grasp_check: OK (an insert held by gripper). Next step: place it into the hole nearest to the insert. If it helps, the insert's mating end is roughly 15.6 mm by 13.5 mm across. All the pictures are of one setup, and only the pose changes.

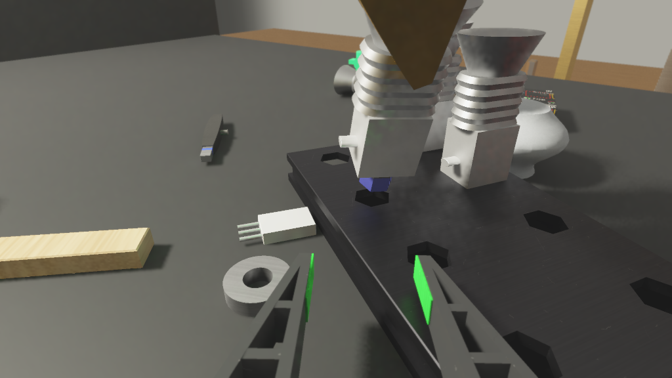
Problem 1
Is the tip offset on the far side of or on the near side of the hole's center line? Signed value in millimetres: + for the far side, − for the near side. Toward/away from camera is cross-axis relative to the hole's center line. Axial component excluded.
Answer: 3.5

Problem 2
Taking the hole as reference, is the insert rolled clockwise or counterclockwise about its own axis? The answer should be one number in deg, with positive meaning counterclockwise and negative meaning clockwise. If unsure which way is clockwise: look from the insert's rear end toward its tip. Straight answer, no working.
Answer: -12

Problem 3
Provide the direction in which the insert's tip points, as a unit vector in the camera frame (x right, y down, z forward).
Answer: [-0.12, 0.72, 0.69]

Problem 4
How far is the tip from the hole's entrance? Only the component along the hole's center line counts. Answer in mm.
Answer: 6.1 mm

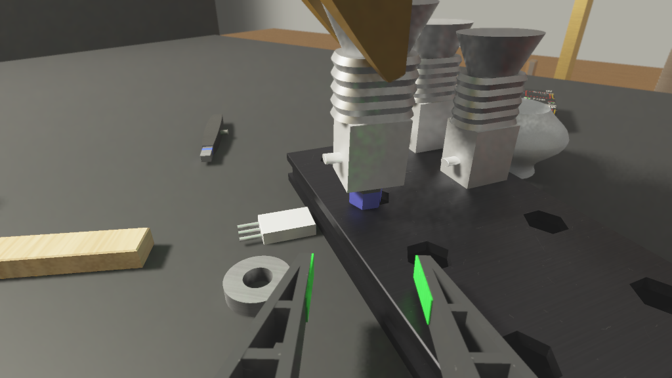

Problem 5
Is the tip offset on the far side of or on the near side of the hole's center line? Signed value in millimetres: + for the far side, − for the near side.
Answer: -4.9

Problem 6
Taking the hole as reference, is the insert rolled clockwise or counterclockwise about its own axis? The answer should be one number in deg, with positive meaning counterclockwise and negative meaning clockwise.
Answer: -6

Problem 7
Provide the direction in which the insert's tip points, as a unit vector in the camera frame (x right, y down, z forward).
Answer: [-0.03, 0.84, 0.54]

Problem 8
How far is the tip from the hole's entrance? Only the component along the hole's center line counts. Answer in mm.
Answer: 0.6 mm
